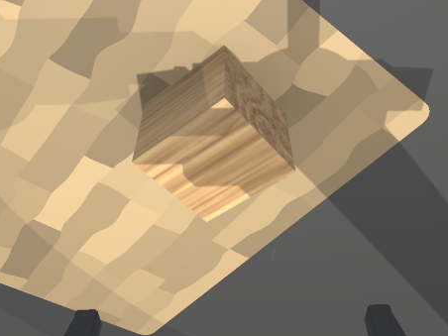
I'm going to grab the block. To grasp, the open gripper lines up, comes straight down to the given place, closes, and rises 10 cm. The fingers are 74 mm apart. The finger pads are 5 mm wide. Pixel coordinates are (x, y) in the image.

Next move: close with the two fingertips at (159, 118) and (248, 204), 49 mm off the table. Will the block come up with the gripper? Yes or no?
Yes
